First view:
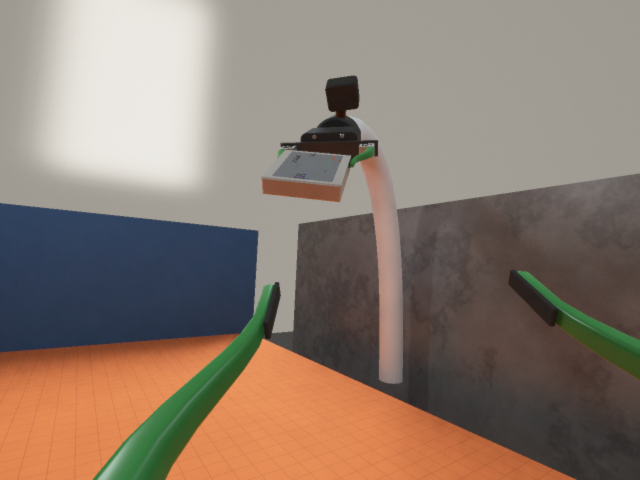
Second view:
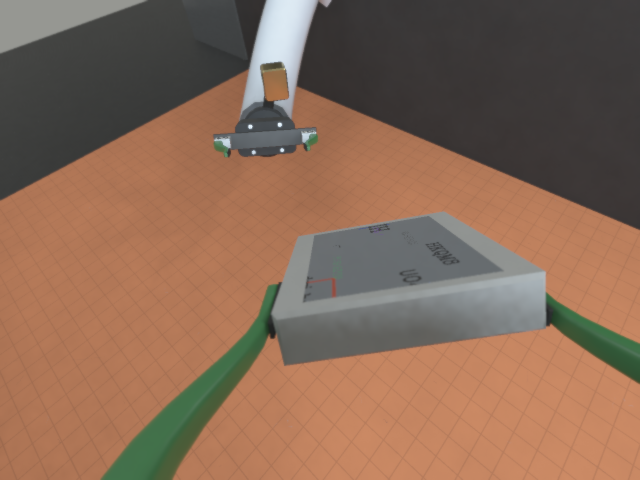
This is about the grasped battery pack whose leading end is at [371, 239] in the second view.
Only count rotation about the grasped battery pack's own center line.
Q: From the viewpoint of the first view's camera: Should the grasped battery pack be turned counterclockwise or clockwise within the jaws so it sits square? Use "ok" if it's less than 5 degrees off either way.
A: Counterclockwise
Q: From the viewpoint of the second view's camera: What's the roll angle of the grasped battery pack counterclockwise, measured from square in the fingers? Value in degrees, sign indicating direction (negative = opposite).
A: 7
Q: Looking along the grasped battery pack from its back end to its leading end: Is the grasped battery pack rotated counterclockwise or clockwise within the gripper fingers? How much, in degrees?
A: Counterclockwise, 7 degrees
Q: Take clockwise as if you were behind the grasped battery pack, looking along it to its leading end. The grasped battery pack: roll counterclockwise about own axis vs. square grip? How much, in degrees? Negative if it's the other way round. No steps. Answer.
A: 7
